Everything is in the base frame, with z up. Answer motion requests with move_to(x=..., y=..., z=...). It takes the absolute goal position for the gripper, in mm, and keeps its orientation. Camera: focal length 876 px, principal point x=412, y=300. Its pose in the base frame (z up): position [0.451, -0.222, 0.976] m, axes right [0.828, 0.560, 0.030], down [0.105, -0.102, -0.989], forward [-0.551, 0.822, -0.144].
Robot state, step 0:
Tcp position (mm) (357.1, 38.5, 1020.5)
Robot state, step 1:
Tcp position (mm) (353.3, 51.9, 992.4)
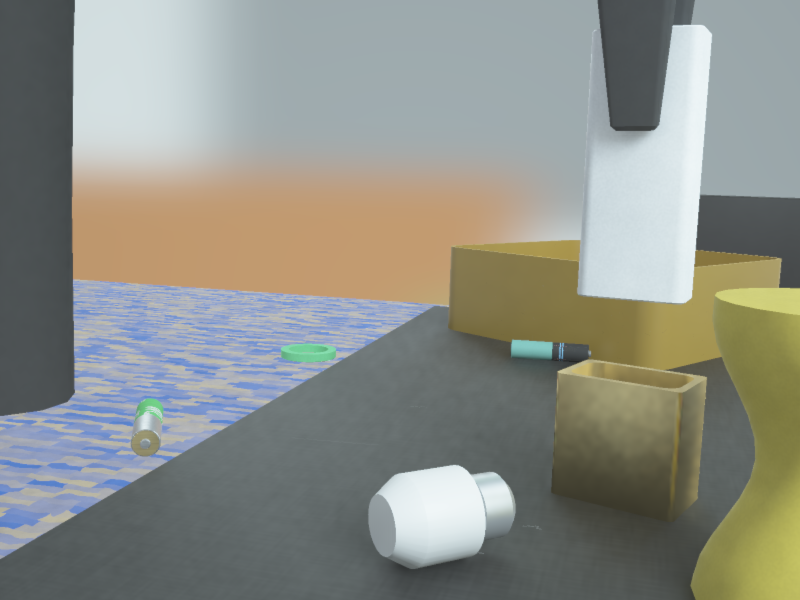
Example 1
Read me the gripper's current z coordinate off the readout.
992.4 mm
